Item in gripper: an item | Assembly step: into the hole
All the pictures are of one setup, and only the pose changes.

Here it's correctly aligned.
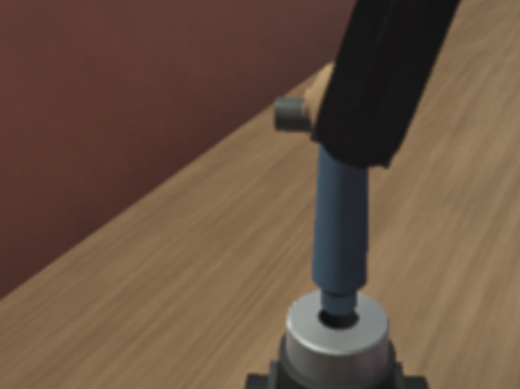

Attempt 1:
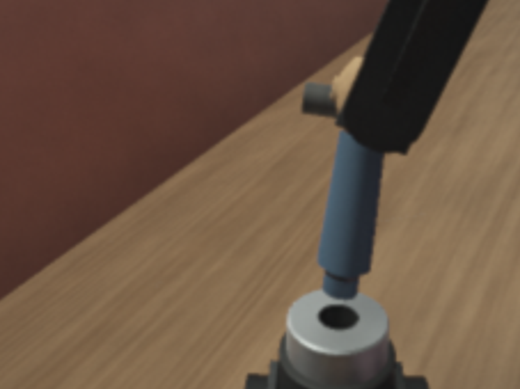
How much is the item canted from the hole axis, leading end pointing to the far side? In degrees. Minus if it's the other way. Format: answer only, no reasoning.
-7

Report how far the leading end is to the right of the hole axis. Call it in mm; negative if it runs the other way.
0.1

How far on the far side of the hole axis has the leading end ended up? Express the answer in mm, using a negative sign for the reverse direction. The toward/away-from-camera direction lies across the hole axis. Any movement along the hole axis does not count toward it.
2.6

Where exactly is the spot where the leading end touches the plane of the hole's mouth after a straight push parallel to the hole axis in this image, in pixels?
[339, 307]

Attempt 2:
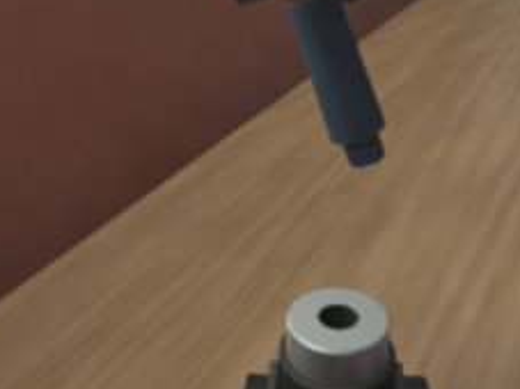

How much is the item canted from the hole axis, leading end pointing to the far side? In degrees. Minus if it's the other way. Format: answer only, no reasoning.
4

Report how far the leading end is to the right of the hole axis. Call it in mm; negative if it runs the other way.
4.2

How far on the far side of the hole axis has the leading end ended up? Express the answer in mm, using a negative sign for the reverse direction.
2.8

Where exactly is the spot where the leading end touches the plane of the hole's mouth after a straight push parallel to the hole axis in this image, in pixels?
[361, 309]
